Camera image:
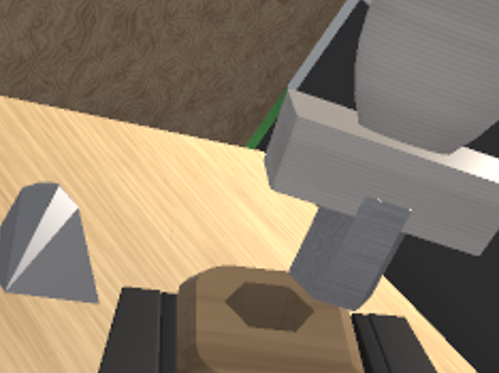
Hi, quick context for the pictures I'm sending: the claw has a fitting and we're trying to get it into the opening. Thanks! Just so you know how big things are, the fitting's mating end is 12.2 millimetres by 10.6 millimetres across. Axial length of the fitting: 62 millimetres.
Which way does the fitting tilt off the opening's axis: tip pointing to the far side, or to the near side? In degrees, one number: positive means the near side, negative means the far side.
7

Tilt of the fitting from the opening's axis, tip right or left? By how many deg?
left, 11°

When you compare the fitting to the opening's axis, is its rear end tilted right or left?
right

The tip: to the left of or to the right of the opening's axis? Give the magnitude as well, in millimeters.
right, 7.1 mm

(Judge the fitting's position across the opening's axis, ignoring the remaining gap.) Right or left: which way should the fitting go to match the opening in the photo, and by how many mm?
Left, 7.1 mm

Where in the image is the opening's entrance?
(269, 306)

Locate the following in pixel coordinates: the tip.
(328, 286)

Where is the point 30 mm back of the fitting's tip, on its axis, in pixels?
(436, 77)

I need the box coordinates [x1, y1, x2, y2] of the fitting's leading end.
[291, 264, 366, 310]

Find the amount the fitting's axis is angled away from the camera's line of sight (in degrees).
66°

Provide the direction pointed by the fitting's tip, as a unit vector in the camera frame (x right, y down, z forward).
[-0.30, 0.79, 0.53]

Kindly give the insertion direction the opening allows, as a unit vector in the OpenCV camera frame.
[-0.09, 0.79, 0.61]

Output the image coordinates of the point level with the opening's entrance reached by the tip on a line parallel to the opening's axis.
(321, 310)
